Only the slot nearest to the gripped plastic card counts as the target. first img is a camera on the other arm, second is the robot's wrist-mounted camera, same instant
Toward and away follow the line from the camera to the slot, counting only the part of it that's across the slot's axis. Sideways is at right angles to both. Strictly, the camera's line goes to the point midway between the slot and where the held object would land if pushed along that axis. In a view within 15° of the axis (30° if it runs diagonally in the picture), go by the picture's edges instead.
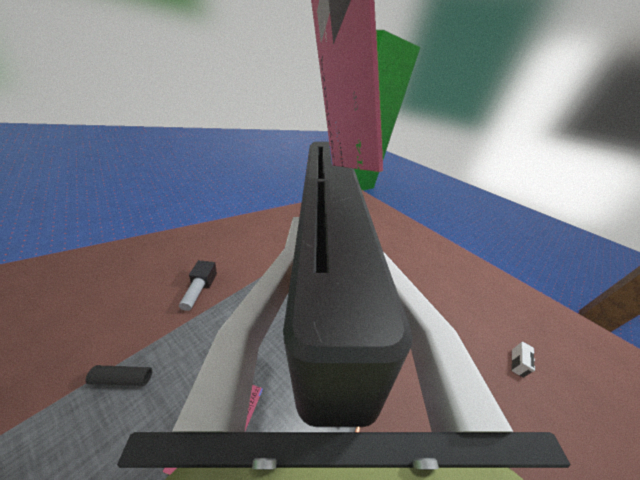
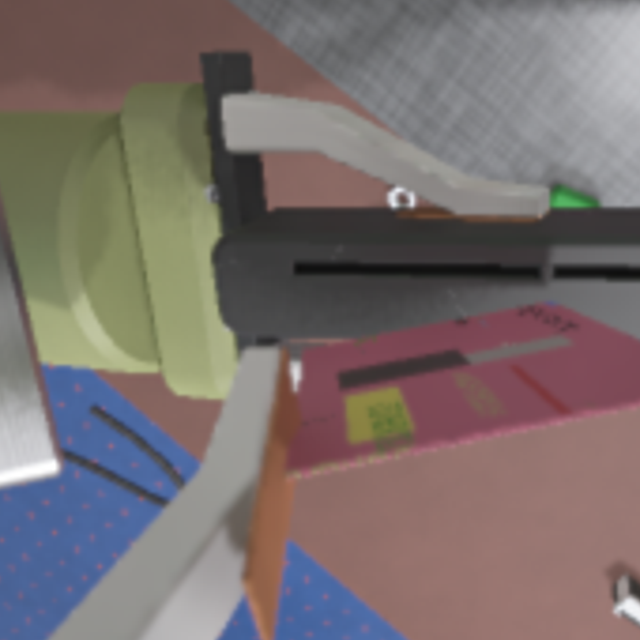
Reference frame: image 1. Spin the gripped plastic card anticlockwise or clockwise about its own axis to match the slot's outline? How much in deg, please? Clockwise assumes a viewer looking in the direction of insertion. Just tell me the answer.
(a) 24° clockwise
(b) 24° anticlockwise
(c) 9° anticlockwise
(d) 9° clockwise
d
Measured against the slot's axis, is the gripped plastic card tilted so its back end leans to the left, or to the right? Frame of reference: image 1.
left
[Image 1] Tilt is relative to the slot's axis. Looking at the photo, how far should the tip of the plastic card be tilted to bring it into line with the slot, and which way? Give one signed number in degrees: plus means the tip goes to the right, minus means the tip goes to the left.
-10°
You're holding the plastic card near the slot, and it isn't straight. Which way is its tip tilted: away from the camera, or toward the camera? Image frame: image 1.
toward
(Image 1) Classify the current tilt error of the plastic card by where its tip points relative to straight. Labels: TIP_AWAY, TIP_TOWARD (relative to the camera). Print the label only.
TIP_TOWARD
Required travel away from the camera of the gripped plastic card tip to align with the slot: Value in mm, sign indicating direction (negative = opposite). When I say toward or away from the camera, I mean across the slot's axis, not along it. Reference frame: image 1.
-5.8
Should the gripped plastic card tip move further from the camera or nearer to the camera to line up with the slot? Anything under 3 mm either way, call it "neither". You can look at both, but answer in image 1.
nearer
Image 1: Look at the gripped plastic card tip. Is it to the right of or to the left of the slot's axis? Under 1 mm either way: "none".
right
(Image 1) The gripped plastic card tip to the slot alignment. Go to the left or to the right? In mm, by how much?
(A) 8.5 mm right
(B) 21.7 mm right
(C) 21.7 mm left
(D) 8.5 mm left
D
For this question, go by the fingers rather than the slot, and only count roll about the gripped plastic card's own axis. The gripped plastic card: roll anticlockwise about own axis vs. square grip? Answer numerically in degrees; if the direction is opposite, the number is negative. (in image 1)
9
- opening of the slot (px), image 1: (321,213)
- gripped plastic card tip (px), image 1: (348,167)
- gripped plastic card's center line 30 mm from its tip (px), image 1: (337,53)
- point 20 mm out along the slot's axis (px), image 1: (321,151)
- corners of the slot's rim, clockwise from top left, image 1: (317,181), (324,181), (327,271), (315,271)
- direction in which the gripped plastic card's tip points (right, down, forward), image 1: [0.15, 0.92, 0.35]
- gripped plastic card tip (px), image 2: (428,326)
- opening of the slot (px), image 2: (414,270)
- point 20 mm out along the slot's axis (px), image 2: (397,293)
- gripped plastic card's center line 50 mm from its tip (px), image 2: (465,371)
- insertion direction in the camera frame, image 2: [0.13, -0.43, 0.90]
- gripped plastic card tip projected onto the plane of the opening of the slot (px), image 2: (438,309)
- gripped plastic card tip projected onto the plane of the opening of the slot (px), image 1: (345,205)
